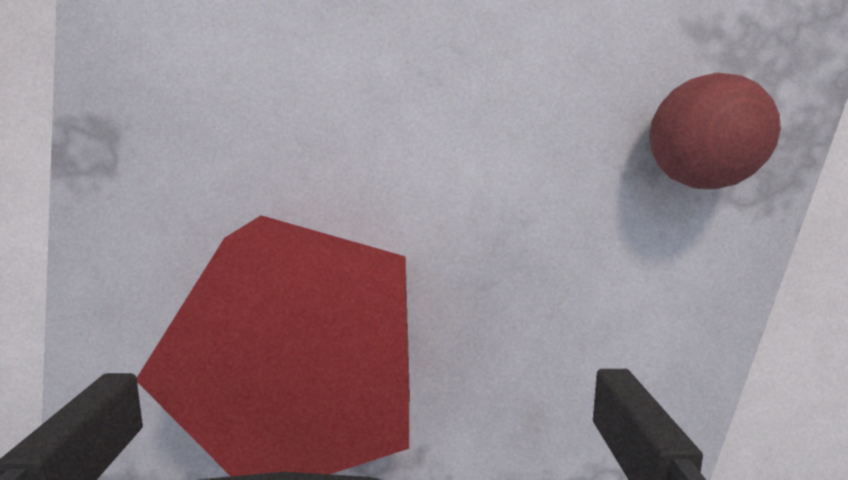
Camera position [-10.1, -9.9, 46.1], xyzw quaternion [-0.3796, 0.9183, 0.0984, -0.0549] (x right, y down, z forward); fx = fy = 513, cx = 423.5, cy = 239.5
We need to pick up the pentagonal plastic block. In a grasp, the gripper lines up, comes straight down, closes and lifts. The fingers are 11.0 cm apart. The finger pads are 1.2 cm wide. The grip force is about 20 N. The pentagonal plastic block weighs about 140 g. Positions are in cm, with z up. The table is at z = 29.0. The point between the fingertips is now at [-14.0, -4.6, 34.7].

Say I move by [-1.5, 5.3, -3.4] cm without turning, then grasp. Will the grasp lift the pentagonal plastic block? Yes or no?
No

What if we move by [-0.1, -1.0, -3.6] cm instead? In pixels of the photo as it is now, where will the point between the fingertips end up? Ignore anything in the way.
[401, 318]

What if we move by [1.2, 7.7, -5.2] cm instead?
[208, 441]

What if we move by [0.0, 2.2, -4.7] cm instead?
[334, 369]

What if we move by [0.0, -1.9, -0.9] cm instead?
[423, 331]
